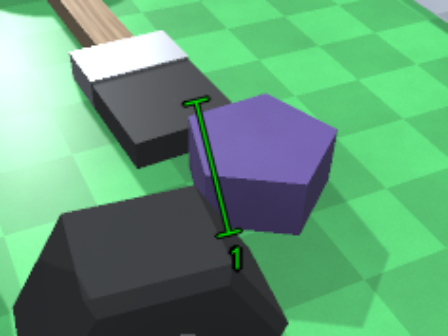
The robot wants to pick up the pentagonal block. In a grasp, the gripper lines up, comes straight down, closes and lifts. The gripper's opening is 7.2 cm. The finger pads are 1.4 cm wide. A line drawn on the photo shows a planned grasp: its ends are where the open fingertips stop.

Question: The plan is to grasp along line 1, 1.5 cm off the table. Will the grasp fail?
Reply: No.
